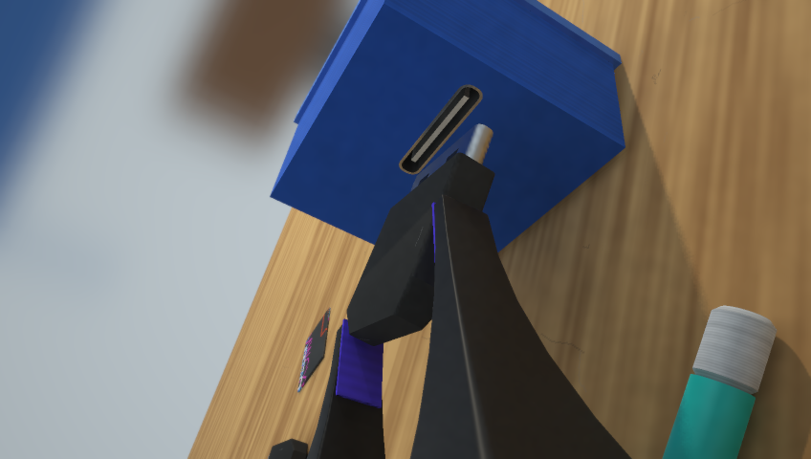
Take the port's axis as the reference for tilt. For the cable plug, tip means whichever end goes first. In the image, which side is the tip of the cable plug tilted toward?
Right
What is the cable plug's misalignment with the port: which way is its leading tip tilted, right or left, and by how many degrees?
Right, 11 degrees
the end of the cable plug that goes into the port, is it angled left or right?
right
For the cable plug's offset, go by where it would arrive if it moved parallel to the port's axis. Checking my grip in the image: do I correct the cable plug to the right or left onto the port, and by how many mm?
Left, 4.1 mm
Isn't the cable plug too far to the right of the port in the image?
Yes
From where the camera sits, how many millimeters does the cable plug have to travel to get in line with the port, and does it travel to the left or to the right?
4.1 mm, to the left
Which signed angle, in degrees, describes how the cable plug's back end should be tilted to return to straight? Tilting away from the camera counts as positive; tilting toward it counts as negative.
-13°
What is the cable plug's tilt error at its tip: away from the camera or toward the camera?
The tip is off by 13° toward the camera.
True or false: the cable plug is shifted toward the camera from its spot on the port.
True
